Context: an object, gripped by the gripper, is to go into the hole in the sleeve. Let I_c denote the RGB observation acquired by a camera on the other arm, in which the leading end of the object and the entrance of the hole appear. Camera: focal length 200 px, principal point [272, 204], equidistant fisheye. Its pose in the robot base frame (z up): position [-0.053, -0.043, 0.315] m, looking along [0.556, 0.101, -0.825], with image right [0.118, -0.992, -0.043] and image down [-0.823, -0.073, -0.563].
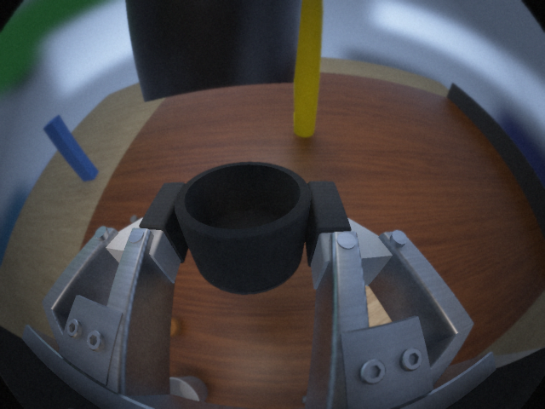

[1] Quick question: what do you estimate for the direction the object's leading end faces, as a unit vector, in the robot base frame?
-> [-0.34, -0.02, -0.94]
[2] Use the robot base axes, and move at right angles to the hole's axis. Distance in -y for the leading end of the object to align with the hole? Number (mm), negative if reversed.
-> 1
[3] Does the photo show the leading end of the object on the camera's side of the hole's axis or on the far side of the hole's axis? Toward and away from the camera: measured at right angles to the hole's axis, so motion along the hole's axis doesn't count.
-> camera's side
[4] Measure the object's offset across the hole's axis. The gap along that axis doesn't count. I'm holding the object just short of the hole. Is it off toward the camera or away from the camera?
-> It's off toward the camera.
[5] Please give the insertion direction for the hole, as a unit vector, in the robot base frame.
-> [-0.34, 0.00, -0.94]
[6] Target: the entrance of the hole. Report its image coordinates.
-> [241, 189]
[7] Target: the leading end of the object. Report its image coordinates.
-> [218, 86]
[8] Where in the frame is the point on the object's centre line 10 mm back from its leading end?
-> [215, 42]
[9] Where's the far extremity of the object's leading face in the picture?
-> [220, 85]
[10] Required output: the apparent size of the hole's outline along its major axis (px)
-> 116 px
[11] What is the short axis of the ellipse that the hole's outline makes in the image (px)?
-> 64 px
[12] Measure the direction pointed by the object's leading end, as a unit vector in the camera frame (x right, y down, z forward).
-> [0.02, 0.81, 0.59]
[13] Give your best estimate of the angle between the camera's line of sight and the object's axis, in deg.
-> 89 degrees
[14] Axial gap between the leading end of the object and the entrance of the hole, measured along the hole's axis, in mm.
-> 29 mm
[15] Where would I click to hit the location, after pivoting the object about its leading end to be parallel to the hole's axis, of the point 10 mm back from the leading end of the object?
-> [216, 42]
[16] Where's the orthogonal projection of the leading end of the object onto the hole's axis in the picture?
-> [233, 84]
